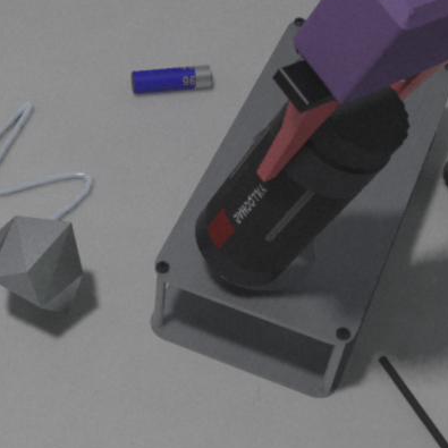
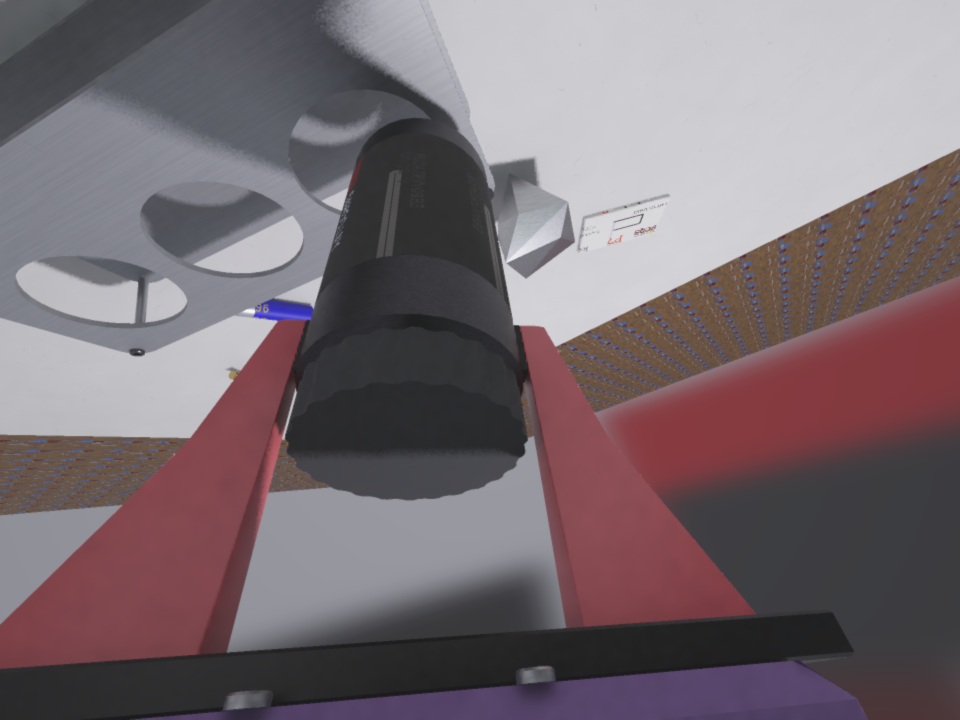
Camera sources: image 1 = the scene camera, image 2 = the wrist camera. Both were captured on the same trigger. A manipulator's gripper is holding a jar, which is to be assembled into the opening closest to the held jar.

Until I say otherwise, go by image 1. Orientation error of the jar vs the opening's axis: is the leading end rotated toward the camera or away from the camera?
Away
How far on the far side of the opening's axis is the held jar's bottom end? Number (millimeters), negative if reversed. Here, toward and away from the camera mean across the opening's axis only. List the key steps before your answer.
Image 1: leading end at (238, 244), opening at (259, 245)
Image 2: leading end at (422, 187), opening at (371, 165)
Let g be the gap along the axis, d the offset away from image 1's camera, and s the offset to the right in image 1
s ≈ -9.9 mm
In image 1 it looks -1.5 mm out along the axis: 0.65 g + 0.76 d + 0.01 s = -1.5
In image 2 it looks 16.9 mm across the axis (right is positive): -0.8 d - 0.6 s = 16.9
Solving: g = 13.9 mm, d = -13.7 mm
Final answer: -13.7
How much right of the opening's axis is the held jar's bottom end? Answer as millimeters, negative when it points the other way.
-9.9
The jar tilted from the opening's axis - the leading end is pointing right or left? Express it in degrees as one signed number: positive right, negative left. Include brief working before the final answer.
Leading end at (238, 244)
50 mm back along its center line: (288, 187)
If it were straight, that would be at (251, 173)
The difference has a component of 39.0 px right
At about 2.25 px/mm, that's 39.0 / 2.25 = 17.3 mm
Its tail end leans asin(17.3 / 50) = 20° that way, so its leading end points left
Final answer: -20
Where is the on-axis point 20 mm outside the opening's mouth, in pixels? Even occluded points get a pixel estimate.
(264, 219)
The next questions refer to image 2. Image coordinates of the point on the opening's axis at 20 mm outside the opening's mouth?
(378, 205)
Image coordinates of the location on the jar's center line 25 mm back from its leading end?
(420, 223)
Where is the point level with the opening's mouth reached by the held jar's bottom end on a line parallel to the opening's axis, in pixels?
(415, 160)
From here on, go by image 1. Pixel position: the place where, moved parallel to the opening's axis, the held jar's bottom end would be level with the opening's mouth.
(235, 262)
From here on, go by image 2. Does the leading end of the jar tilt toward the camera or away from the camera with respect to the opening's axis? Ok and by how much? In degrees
18° away
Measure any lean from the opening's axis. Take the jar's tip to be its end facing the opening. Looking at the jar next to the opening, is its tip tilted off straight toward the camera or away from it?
Its tip is tilted off away from the camera.
